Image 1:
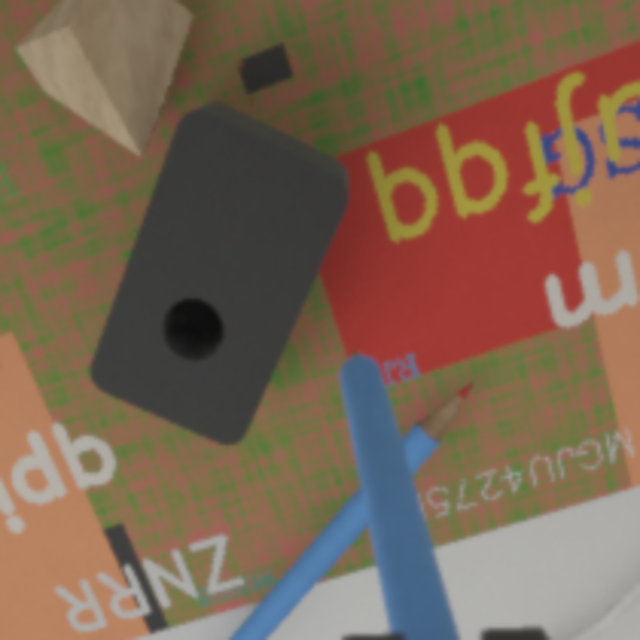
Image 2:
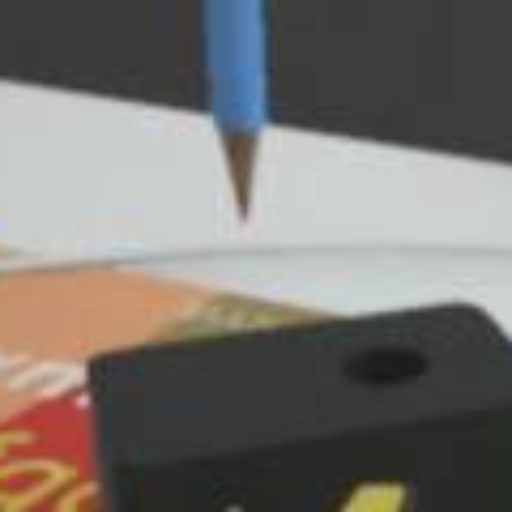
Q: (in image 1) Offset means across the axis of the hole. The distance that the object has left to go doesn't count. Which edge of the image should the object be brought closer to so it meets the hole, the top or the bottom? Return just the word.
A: top

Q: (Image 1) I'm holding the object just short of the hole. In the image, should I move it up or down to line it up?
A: up

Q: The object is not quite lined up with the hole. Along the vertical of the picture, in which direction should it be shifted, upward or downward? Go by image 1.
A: Upward

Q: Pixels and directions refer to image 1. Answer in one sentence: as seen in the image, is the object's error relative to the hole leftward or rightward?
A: Its error is rightward.

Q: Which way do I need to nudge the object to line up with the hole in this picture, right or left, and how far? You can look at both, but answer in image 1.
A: Left, 31.6 mm

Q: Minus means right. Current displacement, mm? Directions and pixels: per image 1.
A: -31.6 mm

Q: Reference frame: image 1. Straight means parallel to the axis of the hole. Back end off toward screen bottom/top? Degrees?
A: Toward screen bottom, 3.4°

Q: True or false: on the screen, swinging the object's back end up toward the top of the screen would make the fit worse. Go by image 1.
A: False

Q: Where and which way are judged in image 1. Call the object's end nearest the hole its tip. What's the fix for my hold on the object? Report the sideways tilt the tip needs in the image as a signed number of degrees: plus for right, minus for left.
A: 4.0°
